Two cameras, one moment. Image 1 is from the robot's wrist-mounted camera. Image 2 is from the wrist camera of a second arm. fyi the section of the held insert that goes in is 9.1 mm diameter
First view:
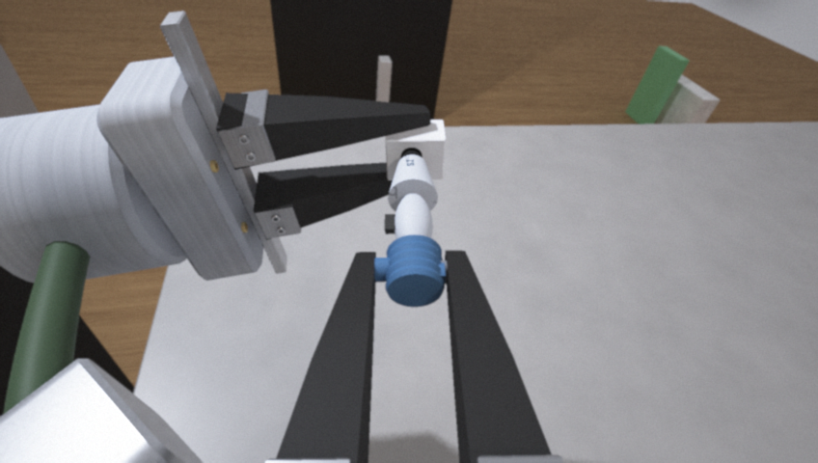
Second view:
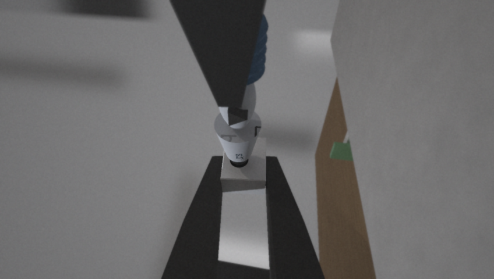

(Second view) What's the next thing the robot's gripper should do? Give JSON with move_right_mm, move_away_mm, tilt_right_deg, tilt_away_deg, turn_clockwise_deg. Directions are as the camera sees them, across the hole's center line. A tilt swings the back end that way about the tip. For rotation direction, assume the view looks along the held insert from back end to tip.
{"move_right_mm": 0.0, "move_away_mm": -0.1, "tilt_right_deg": 0, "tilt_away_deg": 0, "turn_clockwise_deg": 0}
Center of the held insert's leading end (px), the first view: x=411, y=156
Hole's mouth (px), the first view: x=411, y=156
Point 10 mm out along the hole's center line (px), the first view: x=411, y=170
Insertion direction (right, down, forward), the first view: [-0.01, -0.71, 0.70]
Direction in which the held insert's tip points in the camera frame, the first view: [-0.01, -0.71, 0.70]
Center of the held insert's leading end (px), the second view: x=239, y=159
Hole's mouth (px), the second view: x=239, y=159
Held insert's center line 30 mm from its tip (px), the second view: x=237, y=120
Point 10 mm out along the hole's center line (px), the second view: x=238, y=148
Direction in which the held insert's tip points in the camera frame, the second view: [0.00, 0.59, 0.80]
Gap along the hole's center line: 0.2 mm
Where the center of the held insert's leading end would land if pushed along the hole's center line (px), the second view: x=239, y=159
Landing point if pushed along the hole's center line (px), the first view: x=411, y=156
